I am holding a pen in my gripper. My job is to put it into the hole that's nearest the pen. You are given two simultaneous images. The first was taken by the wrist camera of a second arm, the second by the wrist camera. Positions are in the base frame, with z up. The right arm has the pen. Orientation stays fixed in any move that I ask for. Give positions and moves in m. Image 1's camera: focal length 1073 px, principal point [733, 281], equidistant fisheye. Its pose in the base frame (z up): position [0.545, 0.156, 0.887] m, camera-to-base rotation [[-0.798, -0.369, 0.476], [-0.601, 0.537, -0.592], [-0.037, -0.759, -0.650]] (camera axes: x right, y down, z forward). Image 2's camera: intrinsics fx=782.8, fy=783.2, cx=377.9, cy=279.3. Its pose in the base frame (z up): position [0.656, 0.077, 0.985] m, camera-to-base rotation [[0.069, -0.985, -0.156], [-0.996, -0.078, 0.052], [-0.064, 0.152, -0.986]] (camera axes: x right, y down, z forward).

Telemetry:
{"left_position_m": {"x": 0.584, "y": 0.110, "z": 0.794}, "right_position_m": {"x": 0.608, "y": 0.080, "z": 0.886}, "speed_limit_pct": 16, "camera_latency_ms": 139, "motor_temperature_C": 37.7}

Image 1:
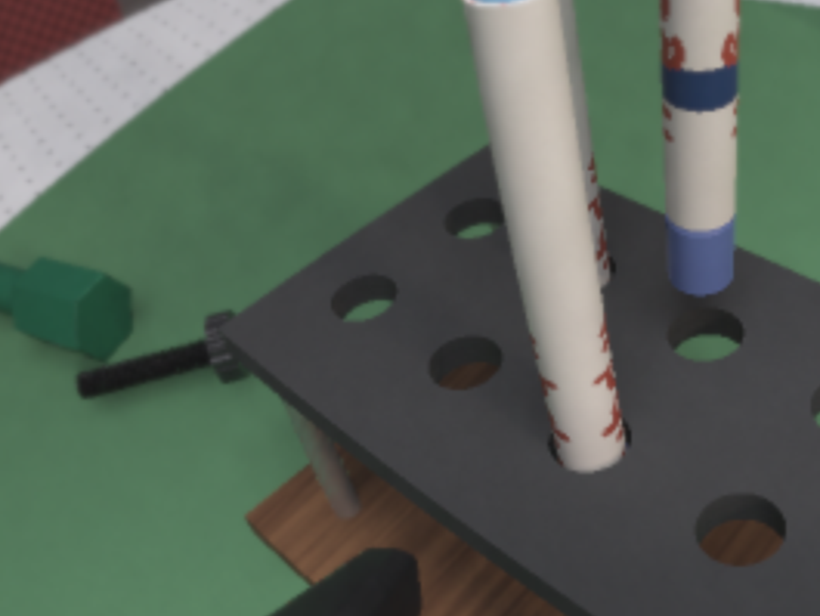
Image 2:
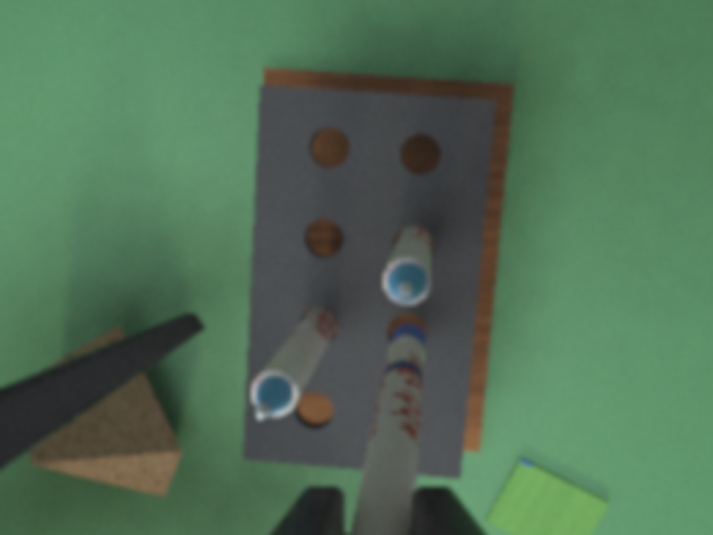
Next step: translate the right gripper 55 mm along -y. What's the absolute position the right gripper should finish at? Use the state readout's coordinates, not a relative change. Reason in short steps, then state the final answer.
Now at {"x": 0.608, "y": 0.080, "z": 0.886}
Move by {"x": 0.000, "y": -0.055, "z": 0.000}
x: 0.608 + 0.000 = 0.608
y: 0.080 - 0.055 = 0.025
z: 0.886 + 0.000 = 0.886
Final answer: {"x": 0.608, "y": 0.025, "z": 0.886}
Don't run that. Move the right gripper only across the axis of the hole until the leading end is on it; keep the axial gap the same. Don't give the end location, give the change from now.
{"x": -0.001, "y": 0.001, "z": 0.000}
